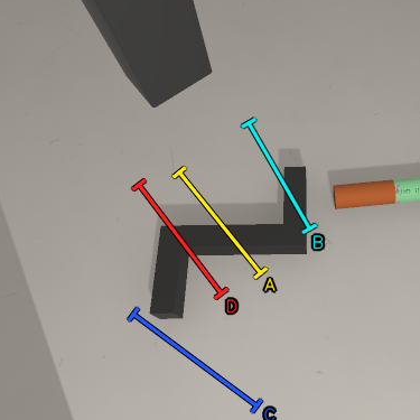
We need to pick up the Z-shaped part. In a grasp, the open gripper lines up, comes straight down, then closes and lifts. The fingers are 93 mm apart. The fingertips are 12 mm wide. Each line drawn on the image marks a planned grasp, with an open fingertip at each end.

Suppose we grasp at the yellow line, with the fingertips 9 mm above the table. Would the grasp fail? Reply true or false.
false
